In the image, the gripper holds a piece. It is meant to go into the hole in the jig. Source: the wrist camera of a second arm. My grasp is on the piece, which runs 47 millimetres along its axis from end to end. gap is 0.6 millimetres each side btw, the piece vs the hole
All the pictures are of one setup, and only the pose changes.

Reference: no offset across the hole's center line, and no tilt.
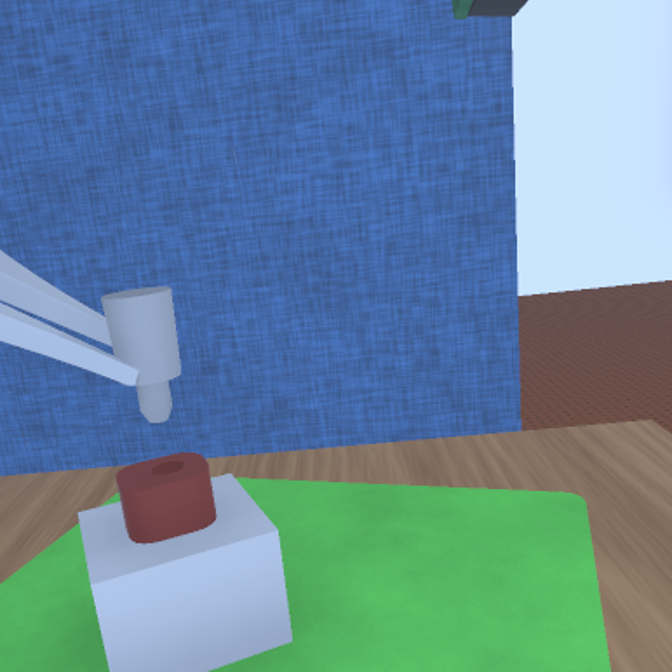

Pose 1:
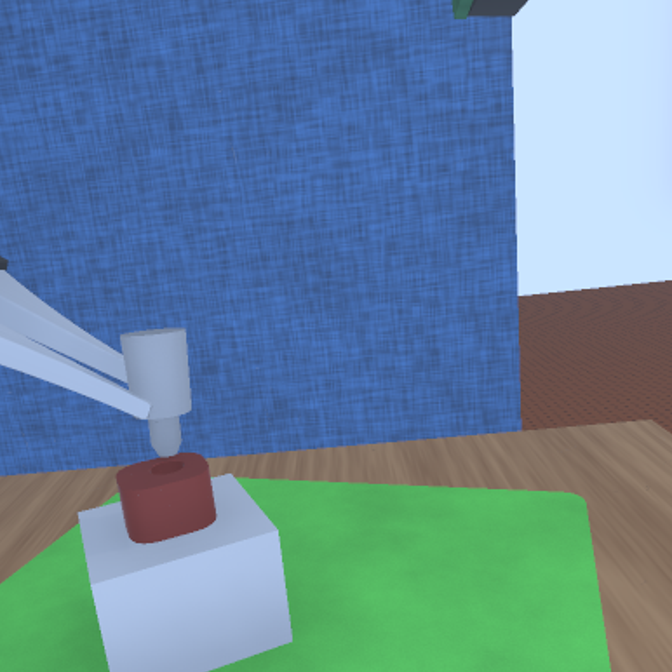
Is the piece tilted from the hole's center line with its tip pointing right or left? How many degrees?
Left, 2.8°
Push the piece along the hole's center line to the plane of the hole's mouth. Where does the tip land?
(169, 460)

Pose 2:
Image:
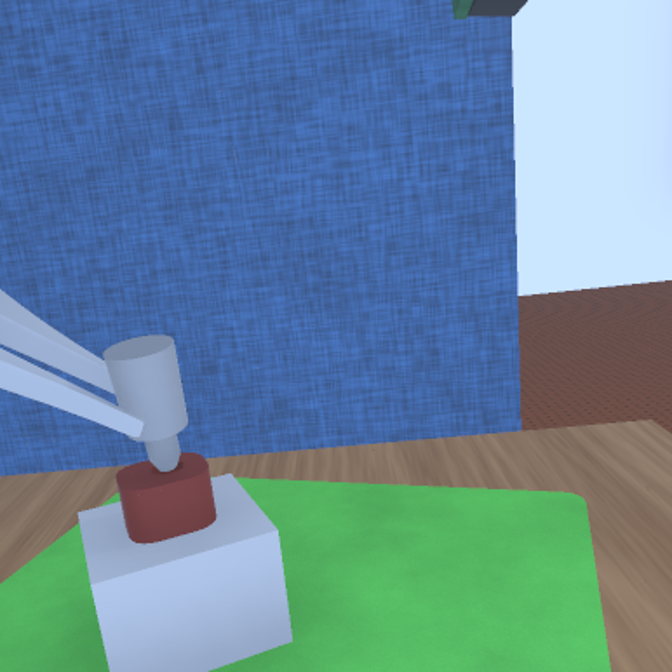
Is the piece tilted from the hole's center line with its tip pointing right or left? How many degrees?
Right, 3.1°
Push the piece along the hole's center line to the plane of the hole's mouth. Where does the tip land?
(168, 471)
